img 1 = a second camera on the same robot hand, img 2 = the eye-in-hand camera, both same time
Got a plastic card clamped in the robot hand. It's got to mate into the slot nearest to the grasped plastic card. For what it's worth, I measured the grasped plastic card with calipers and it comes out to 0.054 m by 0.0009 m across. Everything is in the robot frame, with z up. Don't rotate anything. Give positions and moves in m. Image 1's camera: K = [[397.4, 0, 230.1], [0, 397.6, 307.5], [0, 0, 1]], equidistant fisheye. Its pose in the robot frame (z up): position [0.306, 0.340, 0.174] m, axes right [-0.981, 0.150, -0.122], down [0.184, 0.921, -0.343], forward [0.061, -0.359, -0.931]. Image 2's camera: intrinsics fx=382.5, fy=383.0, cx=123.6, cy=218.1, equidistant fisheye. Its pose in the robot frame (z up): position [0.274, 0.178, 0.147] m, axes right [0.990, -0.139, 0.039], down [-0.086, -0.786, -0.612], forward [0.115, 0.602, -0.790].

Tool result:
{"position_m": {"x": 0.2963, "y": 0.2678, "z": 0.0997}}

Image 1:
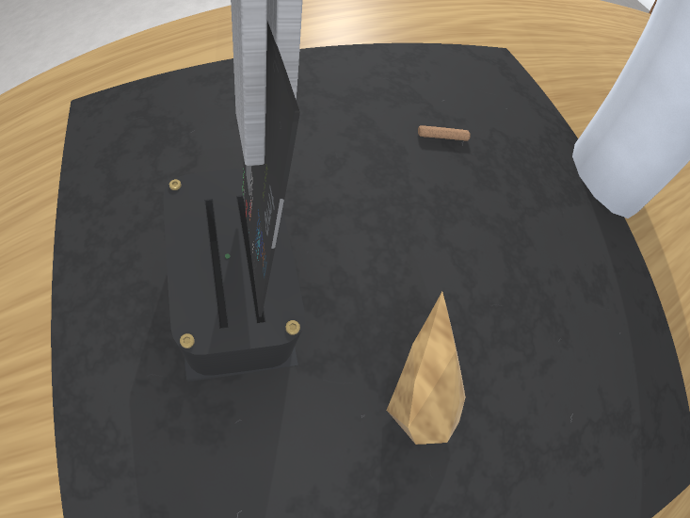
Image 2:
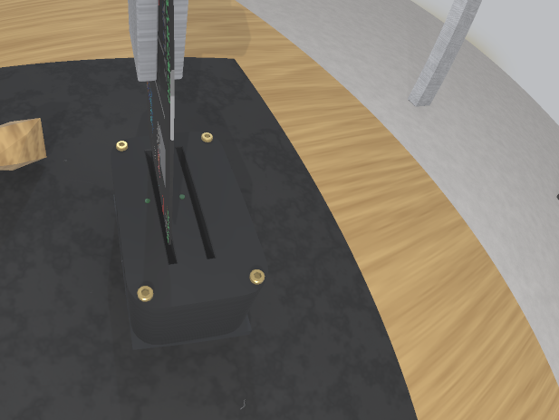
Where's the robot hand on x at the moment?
0.2963 m
